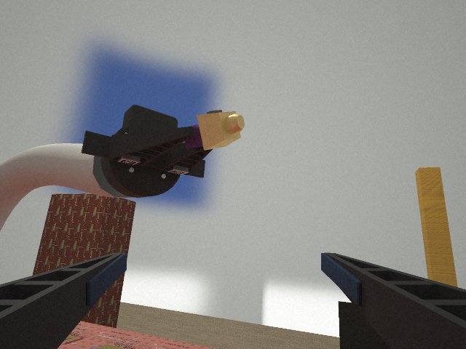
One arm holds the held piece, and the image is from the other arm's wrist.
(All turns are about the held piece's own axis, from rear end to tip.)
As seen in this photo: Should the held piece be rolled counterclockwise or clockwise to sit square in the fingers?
Clockwise
